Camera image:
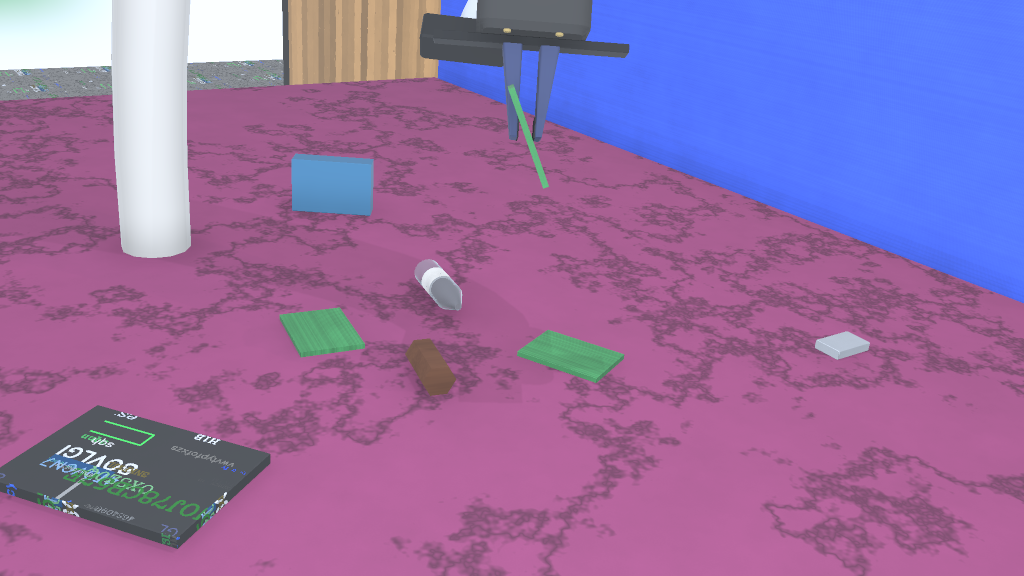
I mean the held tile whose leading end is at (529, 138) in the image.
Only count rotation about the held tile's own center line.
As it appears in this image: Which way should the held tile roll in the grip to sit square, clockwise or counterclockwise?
clockwise
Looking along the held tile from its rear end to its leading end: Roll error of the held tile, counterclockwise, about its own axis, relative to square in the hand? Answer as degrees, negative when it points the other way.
-24
